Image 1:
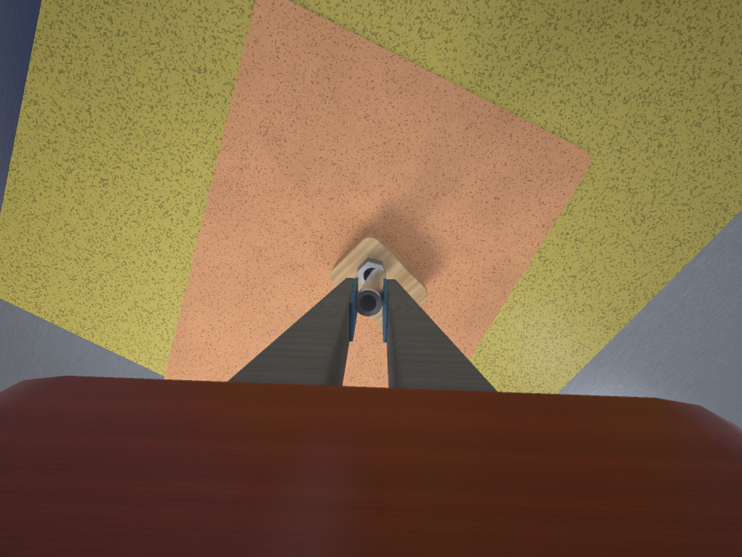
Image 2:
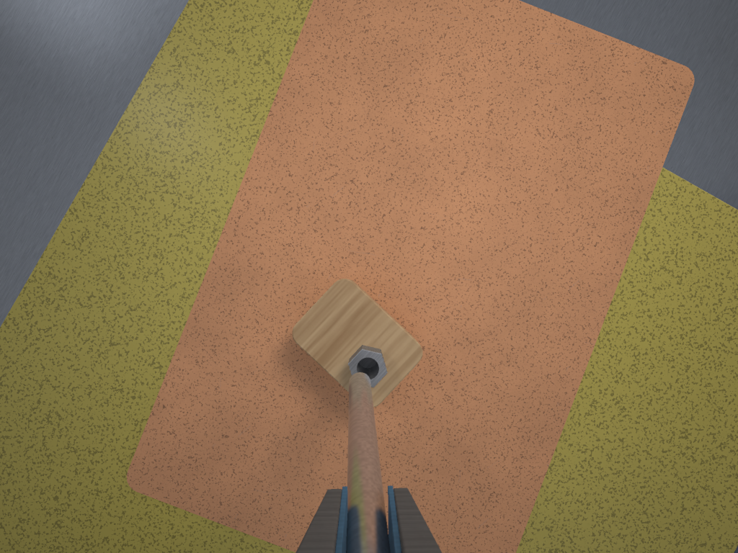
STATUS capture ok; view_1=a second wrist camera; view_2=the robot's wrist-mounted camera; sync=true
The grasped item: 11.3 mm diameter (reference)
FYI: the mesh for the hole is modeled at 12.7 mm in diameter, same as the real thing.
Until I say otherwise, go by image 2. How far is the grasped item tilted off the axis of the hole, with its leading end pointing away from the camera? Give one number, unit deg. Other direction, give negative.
-12

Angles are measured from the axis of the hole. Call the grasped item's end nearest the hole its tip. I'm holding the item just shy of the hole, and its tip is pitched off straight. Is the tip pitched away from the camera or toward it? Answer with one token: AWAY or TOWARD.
TOWARD

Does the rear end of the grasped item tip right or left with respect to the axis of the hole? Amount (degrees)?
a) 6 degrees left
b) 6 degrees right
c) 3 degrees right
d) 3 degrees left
c

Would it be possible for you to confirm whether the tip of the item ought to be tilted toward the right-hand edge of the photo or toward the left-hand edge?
It ought to be tilted toward the right-hand edge.

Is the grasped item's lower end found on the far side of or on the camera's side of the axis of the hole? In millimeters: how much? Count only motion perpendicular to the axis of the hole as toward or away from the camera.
3.7 mm to the far side
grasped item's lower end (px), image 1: (377, 276)
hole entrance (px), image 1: (371, 275)
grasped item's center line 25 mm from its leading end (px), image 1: (376, 281)
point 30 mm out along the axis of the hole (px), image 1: (370, 289)
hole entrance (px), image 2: (367, 368)
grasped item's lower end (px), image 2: (359, 382)
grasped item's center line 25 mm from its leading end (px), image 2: (361, 411)
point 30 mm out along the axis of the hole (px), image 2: (368, 386)
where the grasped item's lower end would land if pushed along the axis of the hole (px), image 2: (360, 375)
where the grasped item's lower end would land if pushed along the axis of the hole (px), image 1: (377, 271)

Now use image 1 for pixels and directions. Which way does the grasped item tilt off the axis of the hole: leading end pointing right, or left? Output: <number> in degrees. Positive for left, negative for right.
-3

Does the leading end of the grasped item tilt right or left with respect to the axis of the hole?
right
